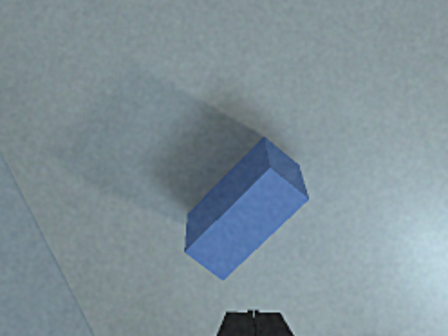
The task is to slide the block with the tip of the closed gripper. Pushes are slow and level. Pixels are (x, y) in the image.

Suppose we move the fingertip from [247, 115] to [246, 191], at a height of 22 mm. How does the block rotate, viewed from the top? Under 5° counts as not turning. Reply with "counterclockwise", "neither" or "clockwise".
clockwise
